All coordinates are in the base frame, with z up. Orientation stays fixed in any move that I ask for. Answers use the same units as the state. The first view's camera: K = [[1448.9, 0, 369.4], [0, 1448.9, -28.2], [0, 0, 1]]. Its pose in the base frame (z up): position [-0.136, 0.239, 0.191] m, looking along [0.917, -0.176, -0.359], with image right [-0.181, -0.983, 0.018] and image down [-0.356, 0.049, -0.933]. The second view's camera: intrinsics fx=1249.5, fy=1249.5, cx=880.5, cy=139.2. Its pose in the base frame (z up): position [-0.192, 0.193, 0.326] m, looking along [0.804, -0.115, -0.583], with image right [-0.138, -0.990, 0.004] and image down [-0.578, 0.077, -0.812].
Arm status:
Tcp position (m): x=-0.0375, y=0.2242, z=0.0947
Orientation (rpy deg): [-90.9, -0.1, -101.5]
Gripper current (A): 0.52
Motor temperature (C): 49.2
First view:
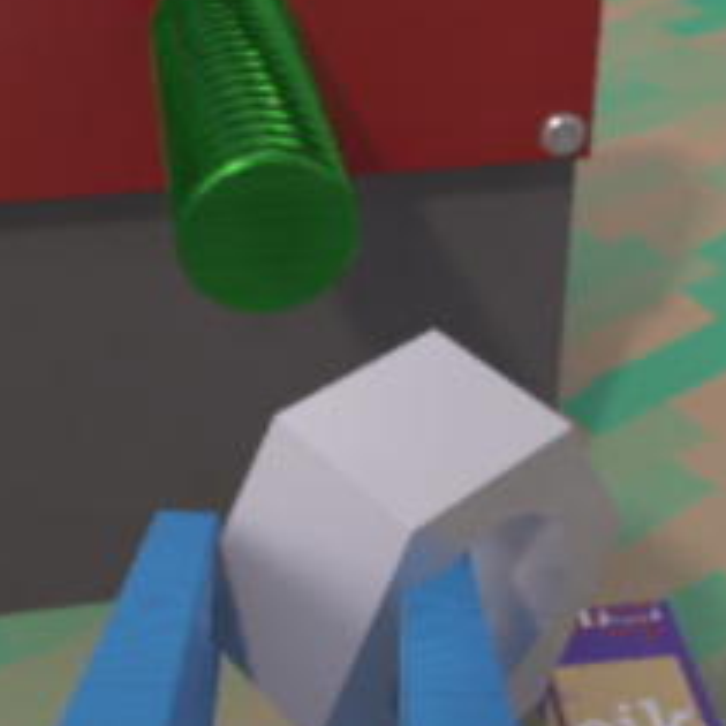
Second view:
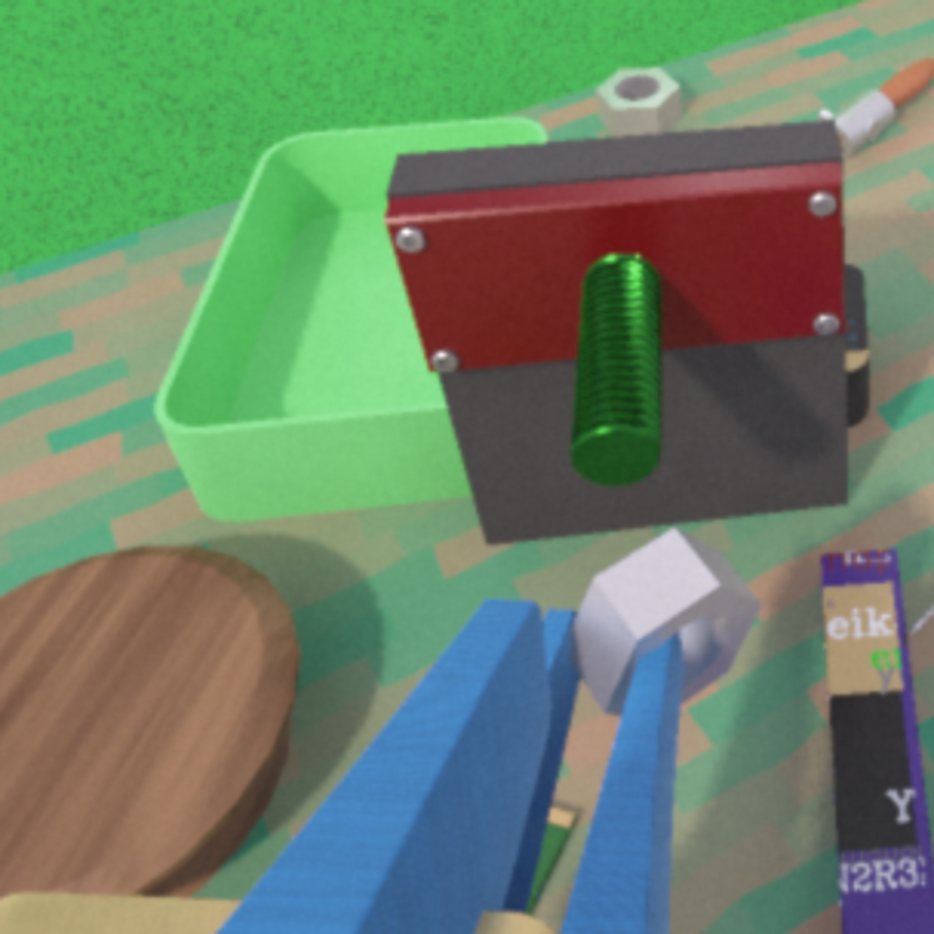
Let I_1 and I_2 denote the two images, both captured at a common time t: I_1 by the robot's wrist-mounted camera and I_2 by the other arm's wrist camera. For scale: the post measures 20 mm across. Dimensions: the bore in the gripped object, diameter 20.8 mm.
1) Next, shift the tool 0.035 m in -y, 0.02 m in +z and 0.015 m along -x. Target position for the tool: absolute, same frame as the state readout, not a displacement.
x=-0.0525, y=0.1892, z=0.1147
